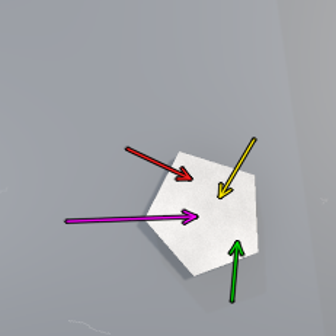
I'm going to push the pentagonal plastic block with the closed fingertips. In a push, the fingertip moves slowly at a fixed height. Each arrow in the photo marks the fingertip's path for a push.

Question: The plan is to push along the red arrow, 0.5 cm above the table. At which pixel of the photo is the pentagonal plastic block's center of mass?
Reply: [207, 215]

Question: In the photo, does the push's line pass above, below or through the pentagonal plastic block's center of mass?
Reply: Above it

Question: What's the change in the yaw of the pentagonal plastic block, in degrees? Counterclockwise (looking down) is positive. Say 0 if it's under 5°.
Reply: -18
